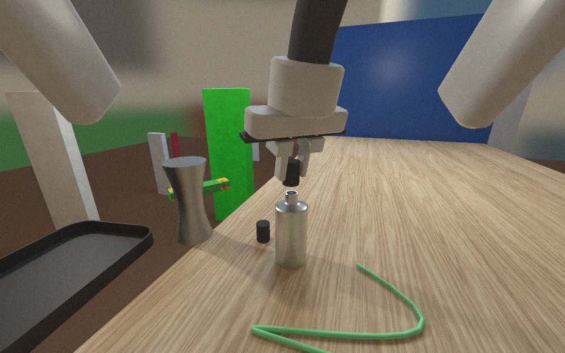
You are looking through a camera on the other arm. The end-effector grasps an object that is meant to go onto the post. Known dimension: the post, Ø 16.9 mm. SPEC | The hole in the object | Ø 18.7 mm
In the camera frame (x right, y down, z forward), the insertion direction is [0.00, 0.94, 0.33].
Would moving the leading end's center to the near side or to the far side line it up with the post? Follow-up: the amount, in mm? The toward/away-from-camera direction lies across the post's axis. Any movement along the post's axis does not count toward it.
Can't tell exactly from this view: somewhere between 10.0 mm to the near side and 4.0 mm to the far side. I'd look again from closer, or from another side.

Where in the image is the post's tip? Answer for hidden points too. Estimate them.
(291, 192)

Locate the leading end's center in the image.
(290, 183)

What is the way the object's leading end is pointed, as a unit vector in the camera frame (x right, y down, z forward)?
[0.00, 0.94, 0.35]

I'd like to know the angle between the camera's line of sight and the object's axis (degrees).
67.7°

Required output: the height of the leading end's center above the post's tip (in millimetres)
12.0 mm

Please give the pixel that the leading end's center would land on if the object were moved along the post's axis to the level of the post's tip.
(290, 192)

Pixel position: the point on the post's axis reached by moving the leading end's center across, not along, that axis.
(291, 184)
